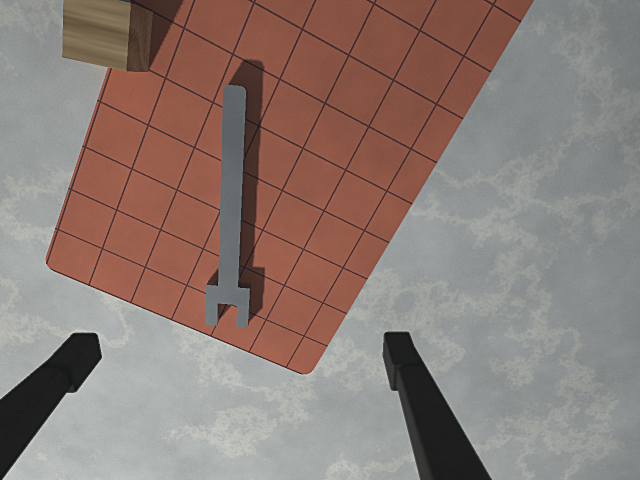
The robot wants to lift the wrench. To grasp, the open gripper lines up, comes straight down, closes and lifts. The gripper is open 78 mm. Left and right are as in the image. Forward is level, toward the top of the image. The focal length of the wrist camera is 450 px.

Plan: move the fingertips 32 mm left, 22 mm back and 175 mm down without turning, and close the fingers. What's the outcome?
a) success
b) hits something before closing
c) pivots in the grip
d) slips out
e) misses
a

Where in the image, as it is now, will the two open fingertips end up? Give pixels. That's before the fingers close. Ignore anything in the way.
(176, 225) and (294, 225)

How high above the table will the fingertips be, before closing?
3 mm

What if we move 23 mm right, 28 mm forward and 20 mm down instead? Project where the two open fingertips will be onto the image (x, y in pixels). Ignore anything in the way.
(193, 227) and (454, 227)

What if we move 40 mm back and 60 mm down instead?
(178, 348) and (358, 347)

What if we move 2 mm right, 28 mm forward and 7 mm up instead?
(77, 260) and (401, 259)

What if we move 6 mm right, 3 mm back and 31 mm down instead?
(160, 300) and (386, 299)

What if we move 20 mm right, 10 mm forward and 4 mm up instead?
(164, 321) and (462, 320)

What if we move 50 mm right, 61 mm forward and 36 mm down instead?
(283, 108) and (536, 108)

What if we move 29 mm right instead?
(205, 344) and (485, 343)
